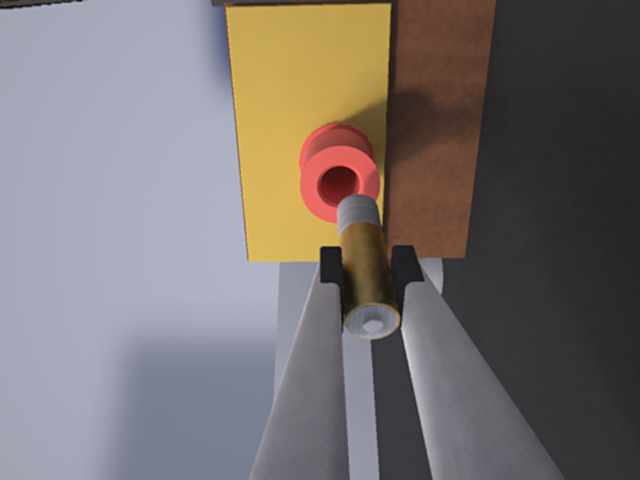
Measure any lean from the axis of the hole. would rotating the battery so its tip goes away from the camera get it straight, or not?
yes

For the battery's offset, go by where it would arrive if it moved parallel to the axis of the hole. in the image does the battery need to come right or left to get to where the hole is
left

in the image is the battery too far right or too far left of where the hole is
too far right

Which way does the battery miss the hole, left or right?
right

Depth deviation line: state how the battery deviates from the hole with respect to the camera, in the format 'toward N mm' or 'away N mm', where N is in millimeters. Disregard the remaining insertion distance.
away 5 mm

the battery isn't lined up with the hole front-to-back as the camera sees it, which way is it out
back, away from the camera

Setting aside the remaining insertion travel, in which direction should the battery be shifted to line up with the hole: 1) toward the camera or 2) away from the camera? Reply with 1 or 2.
1
